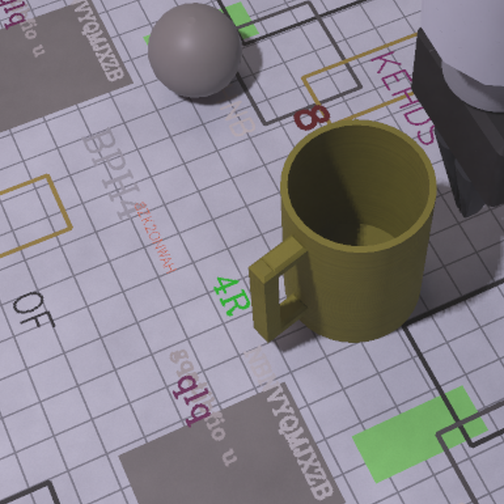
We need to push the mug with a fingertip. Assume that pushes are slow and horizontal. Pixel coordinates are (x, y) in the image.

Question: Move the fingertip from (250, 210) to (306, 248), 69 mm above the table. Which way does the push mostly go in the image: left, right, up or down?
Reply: right

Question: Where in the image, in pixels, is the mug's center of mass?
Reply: (346, 248)

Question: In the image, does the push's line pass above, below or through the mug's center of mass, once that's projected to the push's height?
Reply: Below it

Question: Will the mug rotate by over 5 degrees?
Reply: Yes.
